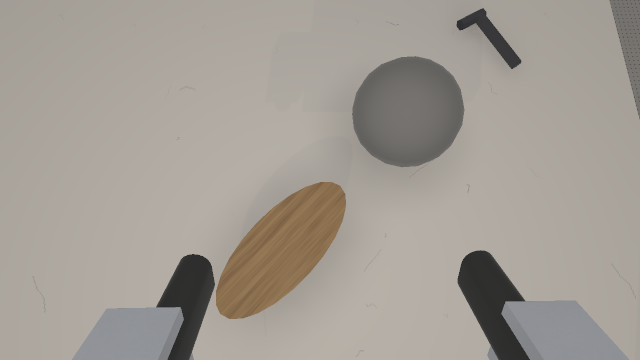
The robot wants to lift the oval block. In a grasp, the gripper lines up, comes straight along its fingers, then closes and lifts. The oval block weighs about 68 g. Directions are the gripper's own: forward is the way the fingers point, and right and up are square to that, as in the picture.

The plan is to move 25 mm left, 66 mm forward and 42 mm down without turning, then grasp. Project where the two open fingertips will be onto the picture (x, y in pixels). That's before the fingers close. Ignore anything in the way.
(209, 252) and (367, 250)

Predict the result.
It's held firmly, and lifts cleanly.
